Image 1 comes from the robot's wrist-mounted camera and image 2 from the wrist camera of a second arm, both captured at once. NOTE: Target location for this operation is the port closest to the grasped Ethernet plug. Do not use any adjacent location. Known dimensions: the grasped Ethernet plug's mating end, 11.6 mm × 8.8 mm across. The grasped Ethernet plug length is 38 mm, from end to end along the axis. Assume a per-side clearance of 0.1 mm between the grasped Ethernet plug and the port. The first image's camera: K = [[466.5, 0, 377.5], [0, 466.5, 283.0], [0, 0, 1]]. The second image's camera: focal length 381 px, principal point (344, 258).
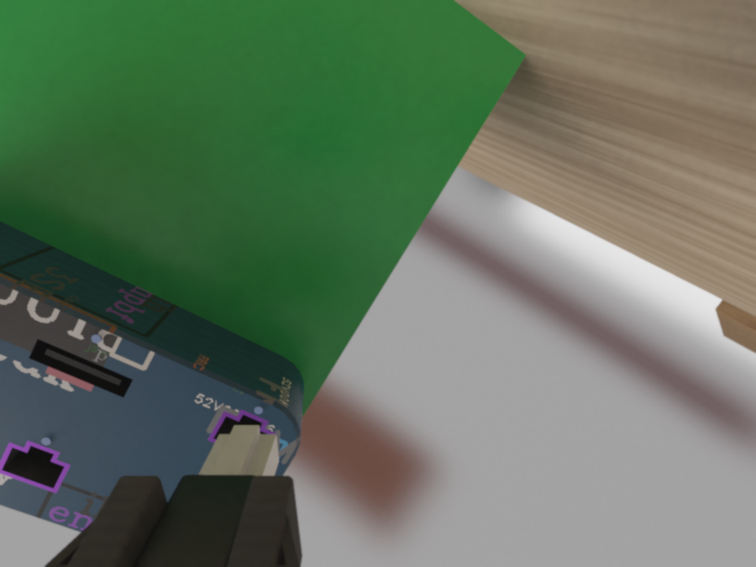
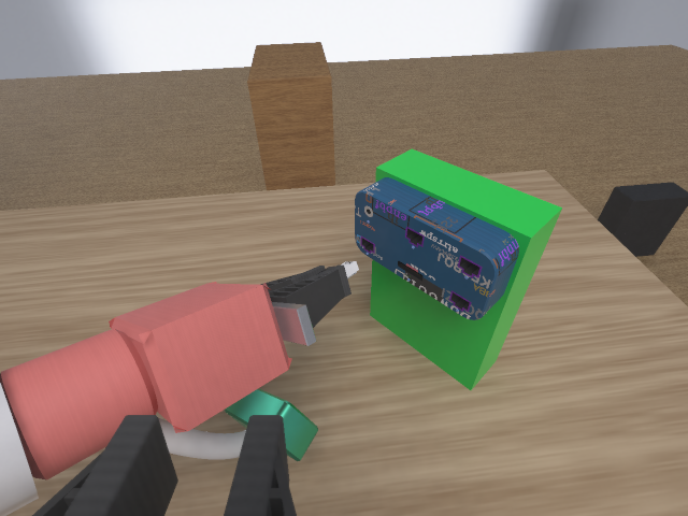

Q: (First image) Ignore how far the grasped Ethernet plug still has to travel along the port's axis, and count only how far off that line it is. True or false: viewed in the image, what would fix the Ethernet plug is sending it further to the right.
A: False
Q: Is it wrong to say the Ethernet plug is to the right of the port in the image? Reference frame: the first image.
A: No
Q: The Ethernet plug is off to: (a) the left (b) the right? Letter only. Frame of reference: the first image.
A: b
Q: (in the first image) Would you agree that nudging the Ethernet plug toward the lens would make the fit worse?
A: Yes
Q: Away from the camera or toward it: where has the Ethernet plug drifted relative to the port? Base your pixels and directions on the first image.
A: Toward it
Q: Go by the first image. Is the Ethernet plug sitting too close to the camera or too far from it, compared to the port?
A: Too close
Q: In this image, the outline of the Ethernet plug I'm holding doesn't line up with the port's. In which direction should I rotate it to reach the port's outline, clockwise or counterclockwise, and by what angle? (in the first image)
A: Clockwise, 32°.
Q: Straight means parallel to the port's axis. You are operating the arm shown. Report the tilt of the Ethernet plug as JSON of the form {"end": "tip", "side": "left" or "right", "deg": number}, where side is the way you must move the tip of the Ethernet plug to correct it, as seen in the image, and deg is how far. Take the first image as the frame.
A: {"end": "tip", "side": "left", "deg": 6}
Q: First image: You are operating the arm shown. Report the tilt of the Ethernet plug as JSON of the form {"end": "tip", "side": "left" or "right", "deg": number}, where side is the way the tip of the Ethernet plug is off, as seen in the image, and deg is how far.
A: {"end": "tip", "side": "right", "deg": 6}
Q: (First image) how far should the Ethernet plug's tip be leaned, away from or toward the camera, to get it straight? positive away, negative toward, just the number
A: +5°
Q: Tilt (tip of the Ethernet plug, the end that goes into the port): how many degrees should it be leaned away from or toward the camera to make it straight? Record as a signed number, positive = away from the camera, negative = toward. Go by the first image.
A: 5°
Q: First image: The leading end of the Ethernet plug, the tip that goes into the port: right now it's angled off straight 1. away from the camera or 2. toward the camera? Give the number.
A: 2
